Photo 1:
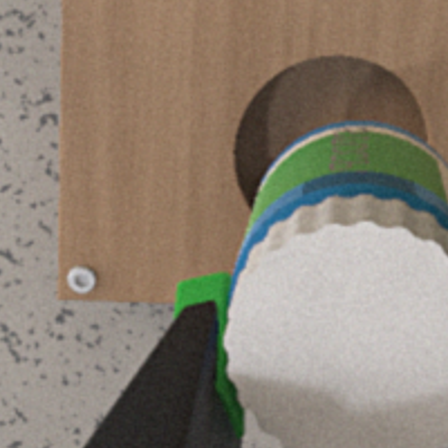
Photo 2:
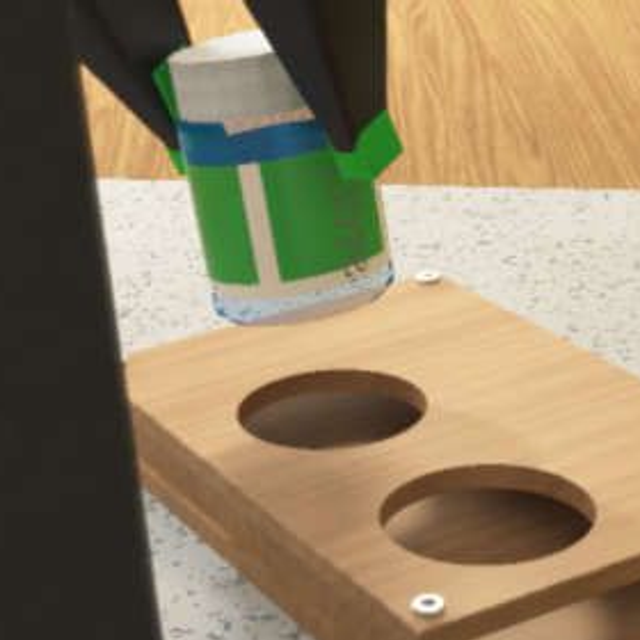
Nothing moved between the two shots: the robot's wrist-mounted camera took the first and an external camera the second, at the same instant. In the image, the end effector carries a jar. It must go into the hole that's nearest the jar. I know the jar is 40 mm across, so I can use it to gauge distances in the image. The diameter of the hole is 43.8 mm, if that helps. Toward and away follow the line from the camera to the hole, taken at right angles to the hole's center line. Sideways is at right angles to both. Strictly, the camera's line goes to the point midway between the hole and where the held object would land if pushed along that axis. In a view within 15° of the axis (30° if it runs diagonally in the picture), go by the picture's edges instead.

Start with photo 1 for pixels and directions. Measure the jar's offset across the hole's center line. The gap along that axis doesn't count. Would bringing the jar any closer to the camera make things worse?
No
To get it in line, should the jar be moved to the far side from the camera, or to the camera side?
To the camera side, 6.0 mm.
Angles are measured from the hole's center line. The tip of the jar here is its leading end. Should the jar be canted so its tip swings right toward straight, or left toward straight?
Left
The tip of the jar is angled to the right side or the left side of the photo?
It is angled to the right side.
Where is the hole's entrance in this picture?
x=333, y=155
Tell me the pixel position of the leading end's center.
x=359, y=219
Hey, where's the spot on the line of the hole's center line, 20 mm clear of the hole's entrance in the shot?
x=346, y=178
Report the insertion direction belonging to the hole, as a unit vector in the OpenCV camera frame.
[-0.06, -0.23, 0.97]
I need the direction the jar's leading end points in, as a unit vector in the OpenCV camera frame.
[0.09, -0.27, 0.96]
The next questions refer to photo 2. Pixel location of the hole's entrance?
x=331, y=407
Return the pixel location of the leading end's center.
x=305, y=299
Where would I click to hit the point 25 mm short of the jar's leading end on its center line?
x=285, y=187
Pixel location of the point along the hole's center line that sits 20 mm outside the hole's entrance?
x=326, y=325
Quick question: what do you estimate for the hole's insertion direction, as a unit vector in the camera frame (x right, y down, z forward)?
[0.06, 0.87, 0.49]
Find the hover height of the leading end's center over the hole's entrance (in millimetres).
28.2 mm
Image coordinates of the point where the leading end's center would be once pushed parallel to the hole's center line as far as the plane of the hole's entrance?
x=313, y=417
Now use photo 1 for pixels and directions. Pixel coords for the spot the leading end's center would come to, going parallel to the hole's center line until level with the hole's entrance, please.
x=340, y=181
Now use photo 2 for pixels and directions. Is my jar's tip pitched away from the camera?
No.
